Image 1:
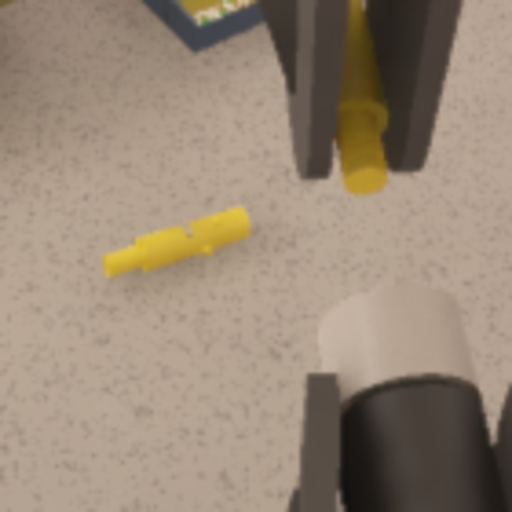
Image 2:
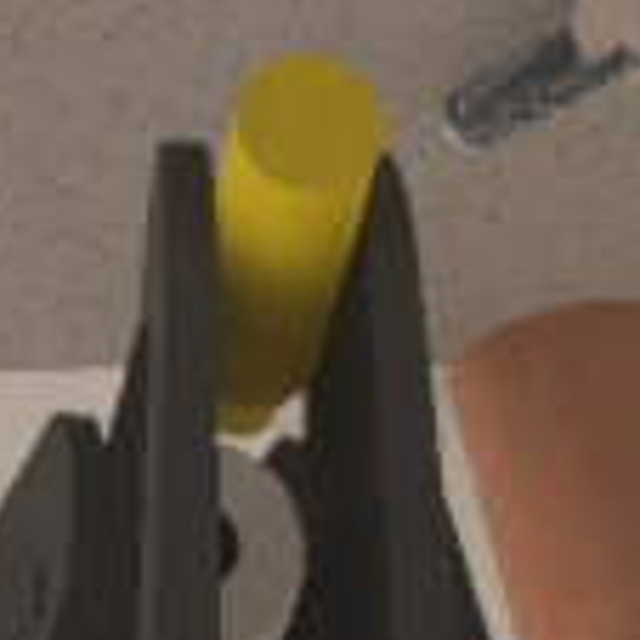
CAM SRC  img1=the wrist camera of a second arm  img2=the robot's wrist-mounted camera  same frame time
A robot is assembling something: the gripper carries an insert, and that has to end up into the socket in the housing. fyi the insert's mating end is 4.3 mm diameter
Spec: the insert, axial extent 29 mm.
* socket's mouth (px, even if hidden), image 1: (389, 319)
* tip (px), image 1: (366, 182)
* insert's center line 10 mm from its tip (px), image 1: (350, 101)
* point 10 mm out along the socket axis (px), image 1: (371, 220)
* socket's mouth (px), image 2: (202, 545)
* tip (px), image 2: (239, 398)
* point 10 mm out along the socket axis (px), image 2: (218, 480)
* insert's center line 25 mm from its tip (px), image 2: (297, 167)
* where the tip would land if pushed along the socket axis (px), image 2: (211, 506)
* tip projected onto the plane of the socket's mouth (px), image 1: (393, 332)

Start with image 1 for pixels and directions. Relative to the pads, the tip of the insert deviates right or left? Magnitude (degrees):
0 degrees

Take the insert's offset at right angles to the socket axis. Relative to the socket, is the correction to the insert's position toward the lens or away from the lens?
Toward the lens

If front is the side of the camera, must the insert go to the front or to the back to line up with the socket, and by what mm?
To the front, 2.2 mm.
